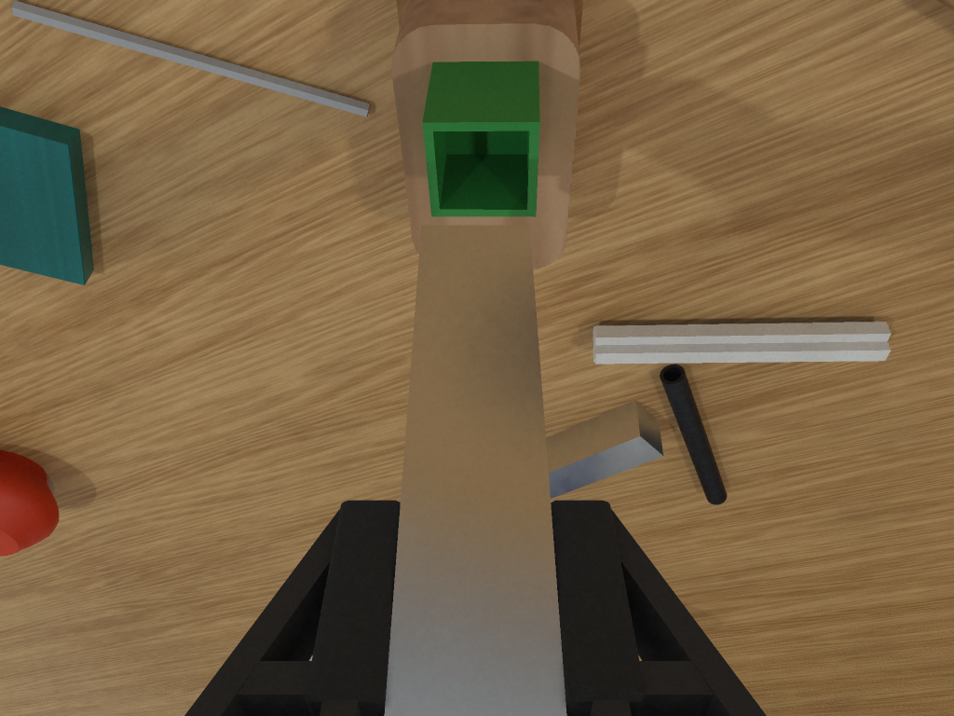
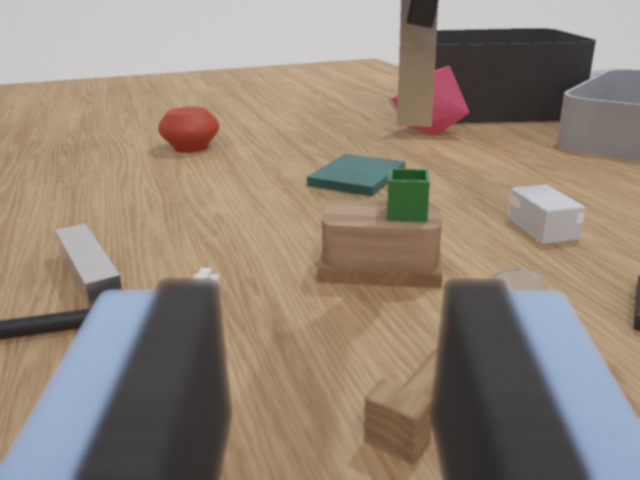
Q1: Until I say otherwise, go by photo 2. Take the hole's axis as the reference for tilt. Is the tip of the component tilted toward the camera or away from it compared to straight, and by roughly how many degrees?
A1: Away from the camera, 3°
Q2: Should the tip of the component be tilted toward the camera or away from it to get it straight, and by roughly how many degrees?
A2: Toward the camera, 3°
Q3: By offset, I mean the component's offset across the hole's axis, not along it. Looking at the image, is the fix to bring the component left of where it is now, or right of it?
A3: The fix is to bring it left.
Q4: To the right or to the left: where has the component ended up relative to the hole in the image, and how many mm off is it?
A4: To the right, 1 mm
